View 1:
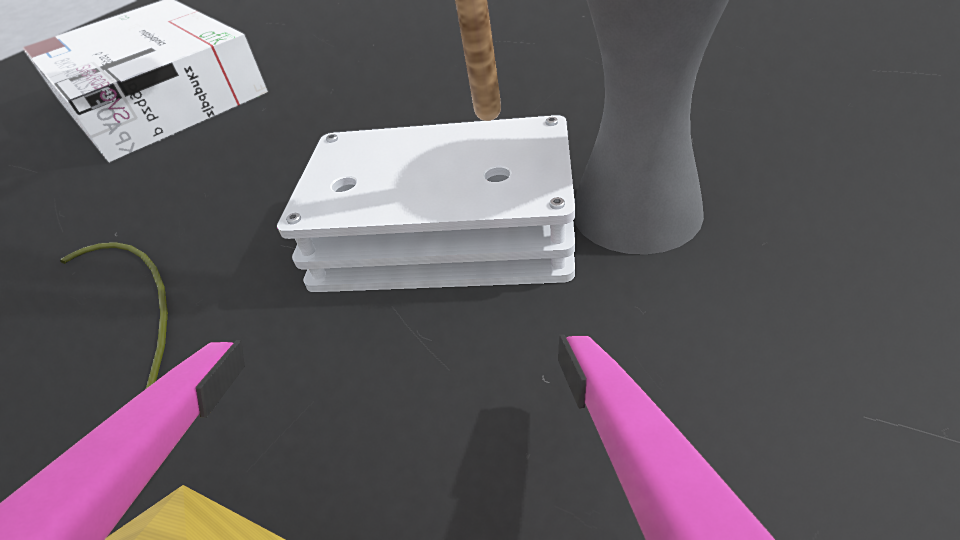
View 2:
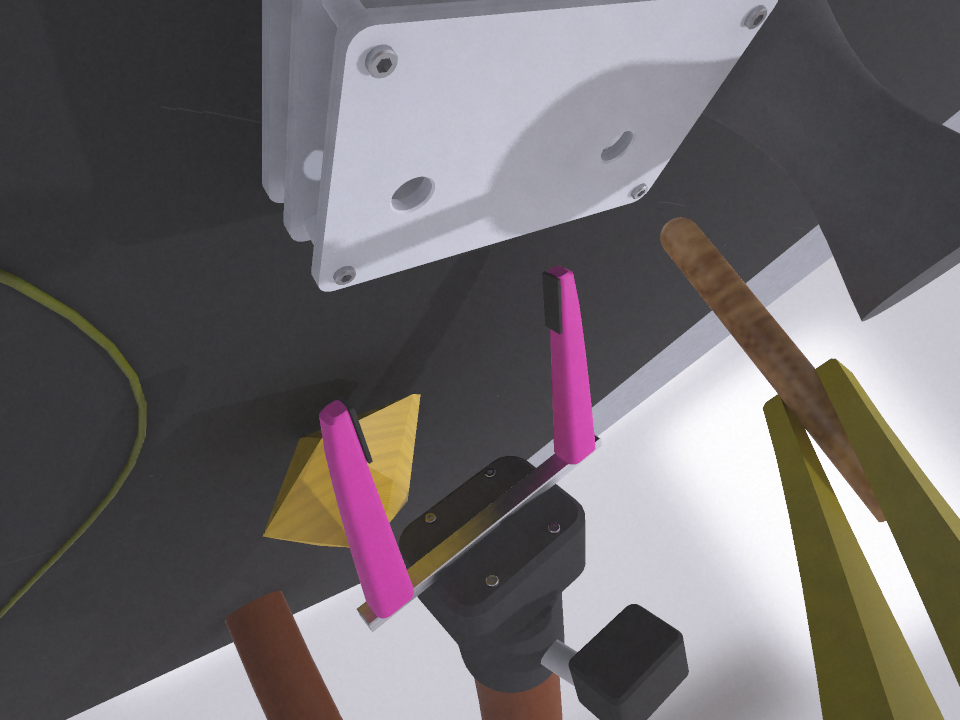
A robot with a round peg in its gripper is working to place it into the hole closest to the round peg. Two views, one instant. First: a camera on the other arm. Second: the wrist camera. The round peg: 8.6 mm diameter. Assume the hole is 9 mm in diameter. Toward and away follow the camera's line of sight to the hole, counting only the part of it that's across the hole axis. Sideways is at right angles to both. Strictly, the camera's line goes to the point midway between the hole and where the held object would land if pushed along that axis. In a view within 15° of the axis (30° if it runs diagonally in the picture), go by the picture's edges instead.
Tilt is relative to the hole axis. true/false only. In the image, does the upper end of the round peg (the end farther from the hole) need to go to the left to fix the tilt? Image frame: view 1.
false
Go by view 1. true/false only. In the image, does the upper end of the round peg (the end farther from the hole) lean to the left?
true
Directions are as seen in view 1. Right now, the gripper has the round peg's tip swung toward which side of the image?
Right
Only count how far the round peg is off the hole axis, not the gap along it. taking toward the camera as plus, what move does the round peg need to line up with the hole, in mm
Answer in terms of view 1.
-2 mm
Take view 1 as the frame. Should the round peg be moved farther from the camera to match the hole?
Yes
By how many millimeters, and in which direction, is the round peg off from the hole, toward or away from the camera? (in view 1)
2 mm toward the camera
